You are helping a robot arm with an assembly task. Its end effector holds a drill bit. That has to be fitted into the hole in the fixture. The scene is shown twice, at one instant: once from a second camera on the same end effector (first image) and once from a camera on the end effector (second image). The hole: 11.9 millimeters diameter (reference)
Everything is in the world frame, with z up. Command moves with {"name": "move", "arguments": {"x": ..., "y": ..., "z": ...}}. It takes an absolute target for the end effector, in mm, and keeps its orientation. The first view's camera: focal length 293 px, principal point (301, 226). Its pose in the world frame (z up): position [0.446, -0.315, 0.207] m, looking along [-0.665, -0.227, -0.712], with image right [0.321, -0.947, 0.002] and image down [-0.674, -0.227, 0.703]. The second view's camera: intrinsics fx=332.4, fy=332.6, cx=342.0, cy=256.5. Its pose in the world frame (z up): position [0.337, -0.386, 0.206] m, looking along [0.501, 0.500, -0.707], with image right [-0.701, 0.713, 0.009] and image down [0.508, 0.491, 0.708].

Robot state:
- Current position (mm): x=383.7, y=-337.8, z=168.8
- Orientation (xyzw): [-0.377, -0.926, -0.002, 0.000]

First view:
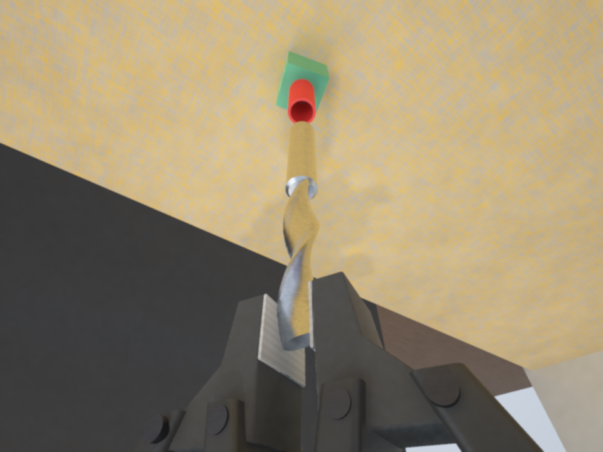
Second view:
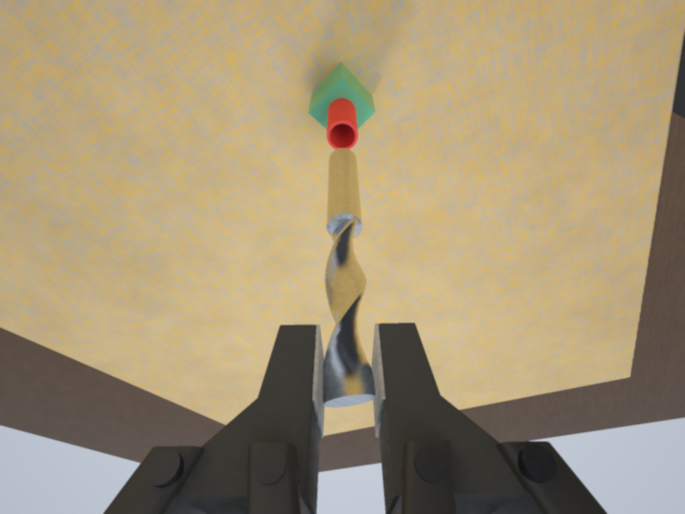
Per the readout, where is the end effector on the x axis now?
383.7 mm
